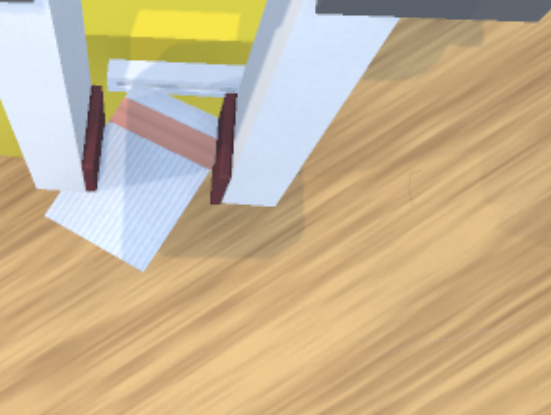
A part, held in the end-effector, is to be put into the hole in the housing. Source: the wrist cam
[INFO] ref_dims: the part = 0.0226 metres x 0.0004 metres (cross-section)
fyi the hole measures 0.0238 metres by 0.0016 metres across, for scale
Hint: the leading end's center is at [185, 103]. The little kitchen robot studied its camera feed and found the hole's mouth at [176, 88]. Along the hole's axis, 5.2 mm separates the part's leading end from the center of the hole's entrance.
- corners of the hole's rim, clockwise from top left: [116, 82], [237, 89], [236, 93], [116, 86]
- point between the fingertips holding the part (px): [156, 162]
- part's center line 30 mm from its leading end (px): [100, 230]
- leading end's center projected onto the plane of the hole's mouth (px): [187, 79]

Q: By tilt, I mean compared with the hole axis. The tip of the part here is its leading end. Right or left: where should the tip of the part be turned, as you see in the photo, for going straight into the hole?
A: left

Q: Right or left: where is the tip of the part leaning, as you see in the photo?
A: right

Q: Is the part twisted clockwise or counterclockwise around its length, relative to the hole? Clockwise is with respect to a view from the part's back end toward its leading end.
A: counterclockwise

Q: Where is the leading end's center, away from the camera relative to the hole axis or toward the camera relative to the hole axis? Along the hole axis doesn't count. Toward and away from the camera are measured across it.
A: toward

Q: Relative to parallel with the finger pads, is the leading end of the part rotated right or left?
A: right

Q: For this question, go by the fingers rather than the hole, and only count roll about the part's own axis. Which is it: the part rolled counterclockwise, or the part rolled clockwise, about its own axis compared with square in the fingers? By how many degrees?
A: counterclockwise, 9°
